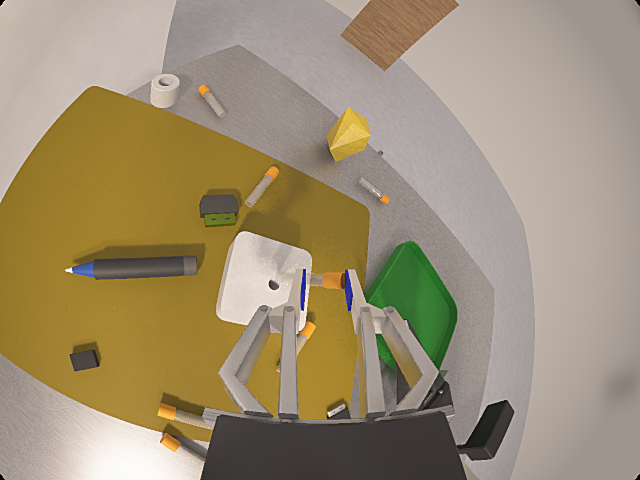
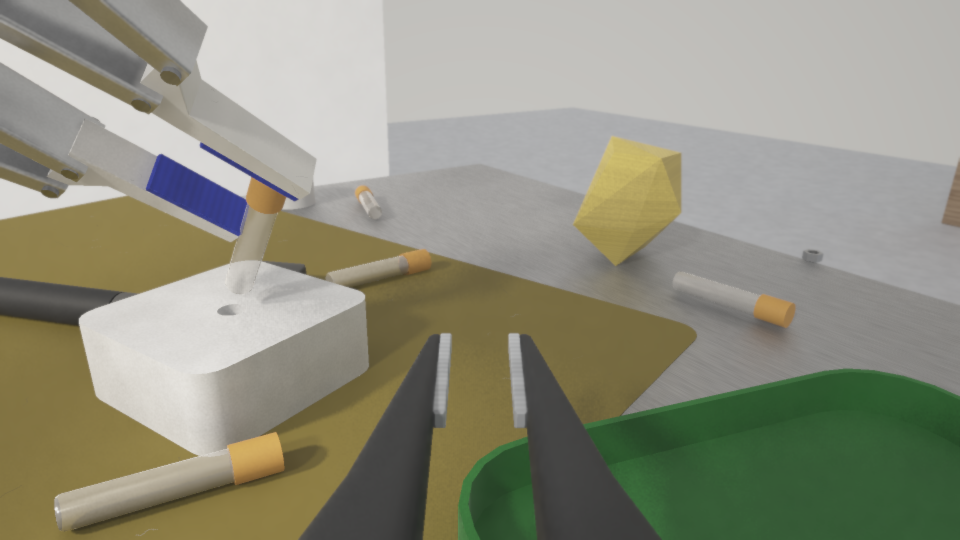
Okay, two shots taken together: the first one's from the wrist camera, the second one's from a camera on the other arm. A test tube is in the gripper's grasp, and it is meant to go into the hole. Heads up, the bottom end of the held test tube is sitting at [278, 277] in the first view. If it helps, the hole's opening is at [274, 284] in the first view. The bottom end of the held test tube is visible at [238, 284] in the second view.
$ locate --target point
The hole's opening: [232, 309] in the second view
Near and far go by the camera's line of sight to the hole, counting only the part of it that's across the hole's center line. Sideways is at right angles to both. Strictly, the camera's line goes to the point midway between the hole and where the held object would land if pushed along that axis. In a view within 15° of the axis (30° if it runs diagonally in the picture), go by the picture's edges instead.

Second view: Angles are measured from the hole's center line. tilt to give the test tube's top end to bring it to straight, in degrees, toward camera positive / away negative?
-31.2°
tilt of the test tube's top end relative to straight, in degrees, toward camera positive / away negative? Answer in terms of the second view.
+31.2°
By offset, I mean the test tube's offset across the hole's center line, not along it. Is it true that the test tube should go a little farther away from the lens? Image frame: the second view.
No
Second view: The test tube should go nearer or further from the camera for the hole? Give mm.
Nearer, 2.7 mm.
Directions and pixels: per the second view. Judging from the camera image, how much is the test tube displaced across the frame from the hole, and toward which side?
3.5 mm toward the right
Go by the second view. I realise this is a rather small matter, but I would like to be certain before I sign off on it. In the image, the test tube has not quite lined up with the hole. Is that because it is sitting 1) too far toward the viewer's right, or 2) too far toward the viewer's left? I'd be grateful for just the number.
1
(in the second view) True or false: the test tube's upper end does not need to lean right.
true
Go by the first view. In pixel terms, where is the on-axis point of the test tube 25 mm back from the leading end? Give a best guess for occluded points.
[303, 279]
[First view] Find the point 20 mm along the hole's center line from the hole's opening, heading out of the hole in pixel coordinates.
[282, 280]
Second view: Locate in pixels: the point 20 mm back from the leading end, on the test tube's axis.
[249, 249]
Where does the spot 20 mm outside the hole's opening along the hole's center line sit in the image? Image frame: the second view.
[225, 259]
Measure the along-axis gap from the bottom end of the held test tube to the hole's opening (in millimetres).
8.6
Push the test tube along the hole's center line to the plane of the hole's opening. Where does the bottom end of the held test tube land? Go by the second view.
[241, 305]
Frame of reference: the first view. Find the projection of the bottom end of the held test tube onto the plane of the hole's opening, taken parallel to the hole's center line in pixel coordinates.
[274, 279]
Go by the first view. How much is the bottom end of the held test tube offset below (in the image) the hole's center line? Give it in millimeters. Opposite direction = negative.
-3.7
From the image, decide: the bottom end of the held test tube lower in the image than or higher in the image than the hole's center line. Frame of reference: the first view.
Higher
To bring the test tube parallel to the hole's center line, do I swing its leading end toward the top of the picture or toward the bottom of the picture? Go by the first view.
Down
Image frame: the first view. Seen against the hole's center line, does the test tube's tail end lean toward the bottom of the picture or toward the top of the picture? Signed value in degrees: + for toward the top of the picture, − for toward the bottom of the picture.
-23.2
